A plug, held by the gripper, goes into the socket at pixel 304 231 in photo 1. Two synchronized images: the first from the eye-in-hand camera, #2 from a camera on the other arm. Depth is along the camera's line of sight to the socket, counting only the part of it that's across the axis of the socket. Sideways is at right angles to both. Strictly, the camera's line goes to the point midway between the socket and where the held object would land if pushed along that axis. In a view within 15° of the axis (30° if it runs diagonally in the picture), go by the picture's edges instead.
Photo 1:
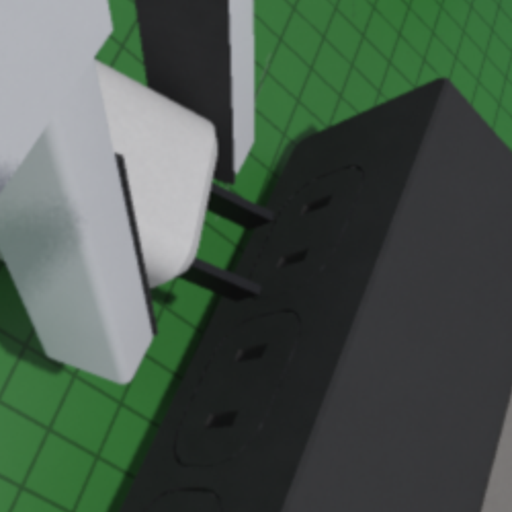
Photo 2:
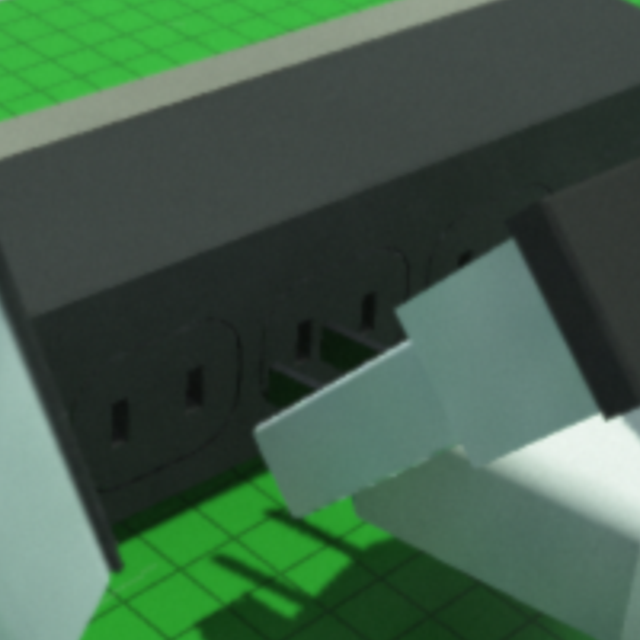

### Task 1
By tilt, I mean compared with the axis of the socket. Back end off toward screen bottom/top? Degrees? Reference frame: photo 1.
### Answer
Toward screen bottom, 14°
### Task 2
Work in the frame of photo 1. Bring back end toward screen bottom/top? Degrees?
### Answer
Toward screen top, 14°
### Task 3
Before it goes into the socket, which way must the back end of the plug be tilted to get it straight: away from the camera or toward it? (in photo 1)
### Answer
The back end must be tilted 8° away from the camera.
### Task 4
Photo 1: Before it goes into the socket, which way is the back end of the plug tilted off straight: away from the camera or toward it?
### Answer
The back end is tilted 8° toward the camera.
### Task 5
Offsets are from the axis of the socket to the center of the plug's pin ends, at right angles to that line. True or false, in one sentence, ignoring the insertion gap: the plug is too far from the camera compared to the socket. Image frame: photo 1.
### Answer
False, it is not too far from the camera.
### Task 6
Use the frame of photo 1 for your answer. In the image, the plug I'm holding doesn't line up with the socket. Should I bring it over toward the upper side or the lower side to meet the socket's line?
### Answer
upper
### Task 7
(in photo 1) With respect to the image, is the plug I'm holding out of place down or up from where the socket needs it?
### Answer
down
